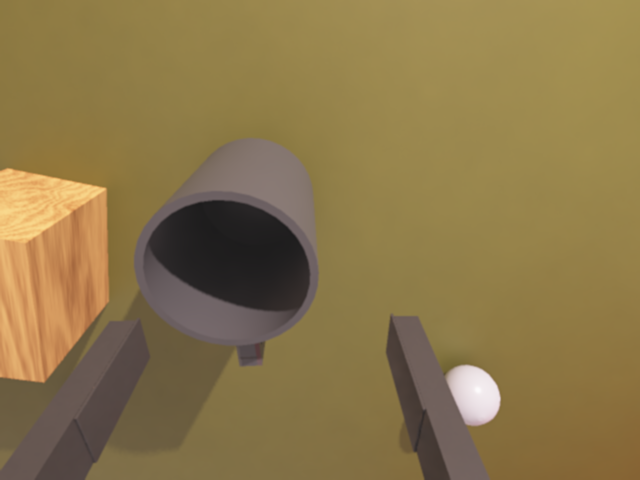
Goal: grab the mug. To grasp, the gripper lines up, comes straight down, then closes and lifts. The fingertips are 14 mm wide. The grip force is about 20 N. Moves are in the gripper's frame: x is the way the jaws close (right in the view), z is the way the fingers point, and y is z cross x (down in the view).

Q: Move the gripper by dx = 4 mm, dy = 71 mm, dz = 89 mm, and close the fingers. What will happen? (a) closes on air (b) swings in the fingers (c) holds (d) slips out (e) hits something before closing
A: c

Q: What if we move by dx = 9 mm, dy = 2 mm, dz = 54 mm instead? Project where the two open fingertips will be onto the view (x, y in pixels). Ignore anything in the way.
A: (222, 247) and (382, 245)

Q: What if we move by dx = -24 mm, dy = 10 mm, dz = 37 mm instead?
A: (122, 289) and (300, 287)

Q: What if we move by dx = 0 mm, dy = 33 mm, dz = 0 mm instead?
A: (167, 419) and (377, 413)

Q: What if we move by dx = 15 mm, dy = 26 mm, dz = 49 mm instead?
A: (240, 304) and (393, 302)

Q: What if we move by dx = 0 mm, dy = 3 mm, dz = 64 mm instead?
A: (205, 239) and (356, 237)

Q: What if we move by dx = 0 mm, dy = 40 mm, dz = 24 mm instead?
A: (192, 374) and (364, 370)

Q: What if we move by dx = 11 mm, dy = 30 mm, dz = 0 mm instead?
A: (203, 412) and (413, 406)

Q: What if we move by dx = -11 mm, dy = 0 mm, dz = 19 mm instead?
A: (133, 296) and (342, 293)
